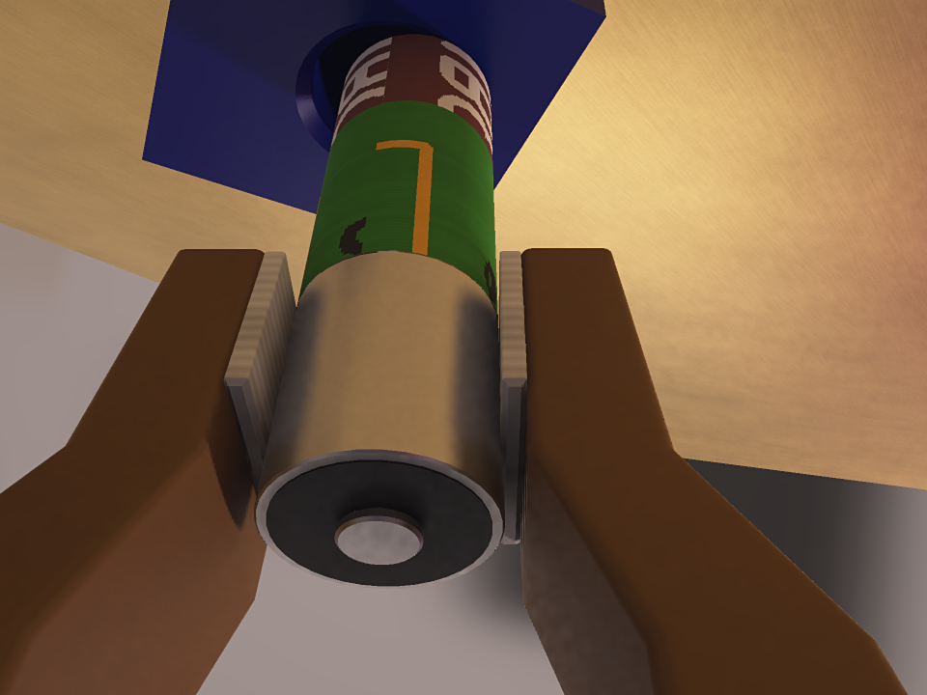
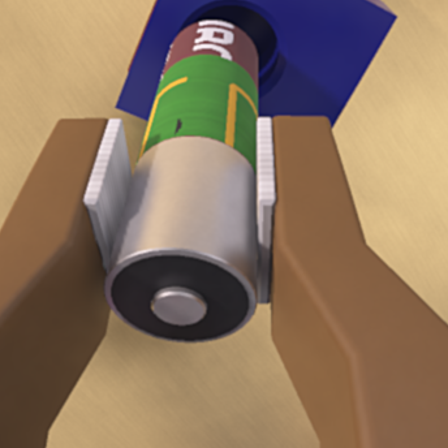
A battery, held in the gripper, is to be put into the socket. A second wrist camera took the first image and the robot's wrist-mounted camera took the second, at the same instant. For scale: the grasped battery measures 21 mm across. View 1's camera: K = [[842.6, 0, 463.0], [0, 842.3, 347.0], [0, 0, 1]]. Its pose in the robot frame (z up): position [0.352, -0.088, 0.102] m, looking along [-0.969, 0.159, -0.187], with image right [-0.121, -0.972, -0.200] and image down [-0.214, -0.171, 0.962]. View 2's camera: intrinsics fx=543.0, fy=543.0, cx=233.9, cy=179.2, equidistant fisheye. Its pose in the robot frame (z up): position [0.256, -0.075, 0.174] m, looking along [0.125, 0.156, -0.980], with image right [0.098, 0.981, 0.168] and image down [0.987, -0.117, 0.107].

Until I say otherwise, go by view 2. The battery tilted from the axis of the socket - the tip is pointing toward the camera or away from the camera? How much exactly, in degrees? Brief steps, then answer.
If it were straight, the battery would be seen about 19° from end-on
It's seen about 27° from end-on
Its rear end leans 27 - 19 = 8° away from the camera, so its tip points toward the camera
Answer: toward, 8°
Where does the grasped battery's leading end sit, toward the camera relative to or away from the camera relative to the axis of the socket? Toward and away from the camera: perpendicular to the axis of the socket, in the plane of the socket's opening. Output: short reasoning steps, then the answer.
View 2: tip at (213, 60), socket at (230, 53)
View 1: tip at (416, 104), socket at (389, 104)
Let g be the gap along the axis, d the offset away from view 2's camera, and s the offset to the right in view 2
s ≈ -3.8 mm
In view 2 it looks 2.1 mm out along the axis: 0.31 g + 0.95 d + 0.05 s = 2.1
In view 1 it looks -0.6 mm out along the axis: 0.62 g - 0.79 d + 0.02 s = -0.6
Solving: g = 1.6 mm, d = 1.9 mm
Answer: away
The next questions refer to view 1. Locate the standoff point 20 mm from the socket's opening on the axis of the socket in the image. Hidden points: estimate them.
(379, 202)
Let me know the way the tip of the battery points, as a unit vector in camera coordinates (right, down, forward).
[0.01, -0.71, 0.70]
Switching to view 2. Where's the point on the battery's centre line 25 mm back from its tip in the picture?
(204, 118)
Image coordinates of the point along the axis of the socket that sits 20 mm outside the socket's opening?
(227, 83)
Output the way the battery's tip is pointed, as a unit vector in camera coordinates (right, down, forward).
[0.04, -0.64, 0.77]
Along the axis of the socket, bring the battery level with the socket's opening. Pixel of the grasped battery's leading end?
(213, 58)
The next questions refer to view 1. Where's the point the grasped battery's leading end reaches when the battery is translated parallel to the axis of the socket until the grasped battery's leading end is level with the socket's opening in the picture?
(417, 97)
